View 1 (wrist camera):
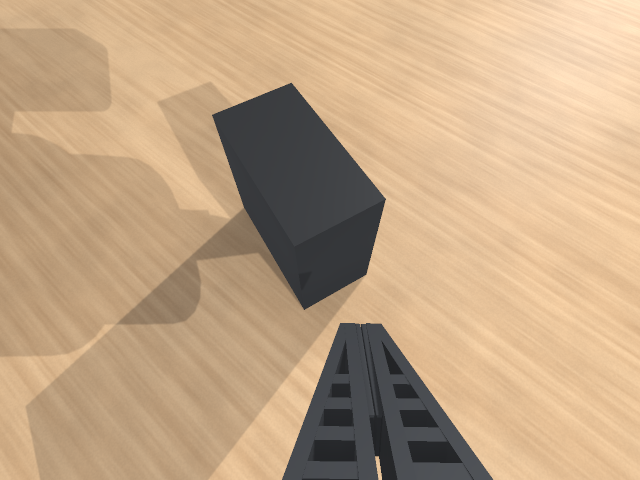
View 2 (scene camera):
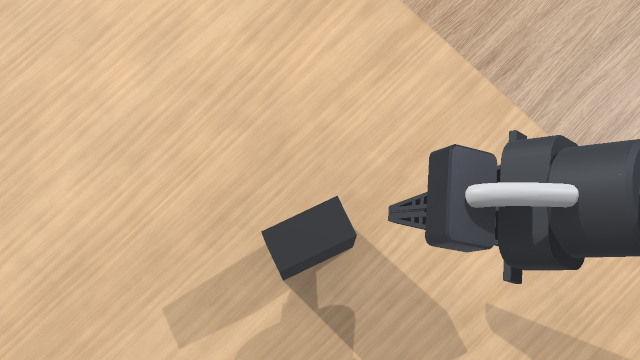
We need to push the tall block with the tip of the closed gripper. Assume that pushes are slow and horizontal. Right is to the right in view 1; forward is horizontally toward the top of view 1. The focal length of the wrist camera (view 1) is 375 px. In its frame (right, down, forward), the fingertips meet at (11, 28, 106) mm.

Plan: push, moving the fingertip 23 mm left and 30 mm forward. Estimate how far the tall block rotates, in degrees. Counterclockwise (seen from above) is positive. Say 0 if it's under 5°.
-9

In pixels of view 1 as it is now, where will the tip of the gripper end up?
(282, 244)

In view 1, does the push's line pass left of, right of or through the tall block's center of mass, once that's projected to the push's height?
Left of it

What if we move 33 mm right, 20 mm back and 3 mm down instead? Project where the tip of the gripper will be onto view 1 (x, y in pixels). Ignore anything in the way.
(486, 416)
